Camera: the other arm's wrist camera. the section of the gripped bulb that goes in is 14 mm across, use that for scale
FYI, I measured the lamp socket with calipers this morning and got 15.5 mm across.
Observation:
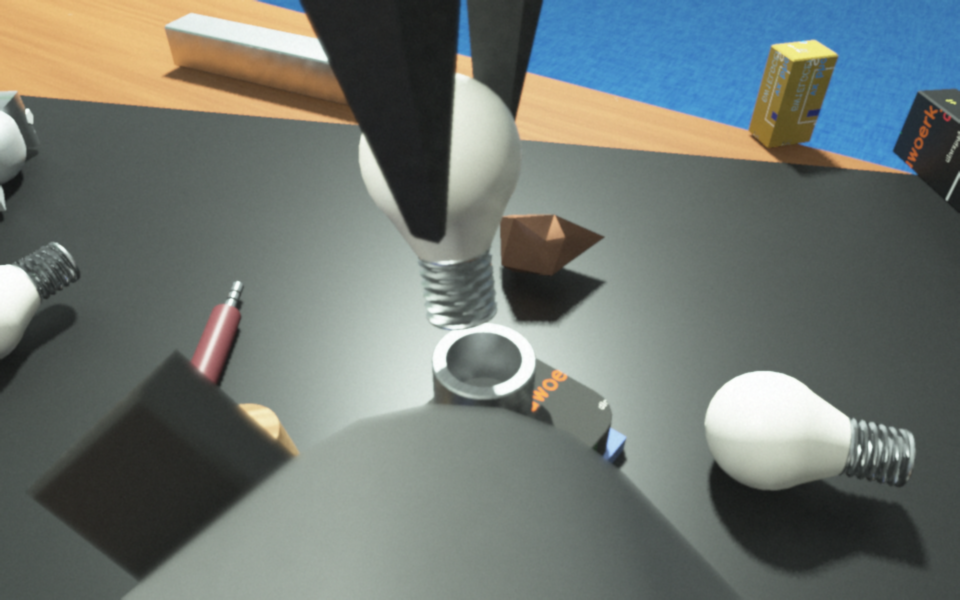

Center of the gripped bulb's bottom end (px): (462, 314)
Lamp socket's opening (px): (483, 358)
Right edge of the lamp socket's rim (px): (522, 358)
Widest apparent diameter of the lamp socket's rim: 78 px
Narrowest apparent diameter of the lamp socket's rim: 56 px
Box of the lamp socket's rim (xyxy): [445, 331, 522, 387]
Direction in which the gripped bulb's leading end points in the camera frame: [0.11, 0.89, 0.43]
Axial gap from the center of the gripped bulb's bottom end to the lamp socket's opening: 10.7 mm
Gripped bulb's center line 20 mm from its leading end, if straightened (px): (461, 228)
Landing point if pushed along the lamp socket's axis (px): (463, 354)
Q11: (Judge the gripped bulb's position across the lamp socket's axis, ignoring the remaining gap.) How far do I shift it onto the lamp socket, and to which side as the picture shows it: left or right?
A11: 4.2 mm to the right
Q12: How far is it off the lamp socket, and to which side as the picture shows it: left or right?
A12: 4.2 mm to the left
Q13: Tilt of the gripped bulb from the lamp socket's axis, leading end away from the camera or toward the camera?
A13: Toward
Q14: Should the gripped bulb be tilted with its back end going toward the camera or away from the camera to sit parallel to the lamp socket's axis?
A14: Toward
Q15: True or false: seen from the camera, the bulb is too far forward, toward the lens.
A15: False
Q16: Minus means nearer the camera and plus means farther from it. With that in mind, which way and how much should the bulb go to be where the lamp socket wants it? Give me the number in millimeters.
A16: -1.0 mm
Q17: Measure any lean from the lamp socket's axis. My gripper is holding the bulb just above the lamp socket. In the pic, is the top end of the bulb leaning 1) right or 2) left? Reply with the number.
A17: 2
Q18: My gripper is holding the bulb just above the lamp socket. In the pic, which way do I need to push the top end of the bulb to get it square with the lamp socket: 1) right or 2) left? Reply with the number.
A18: 1
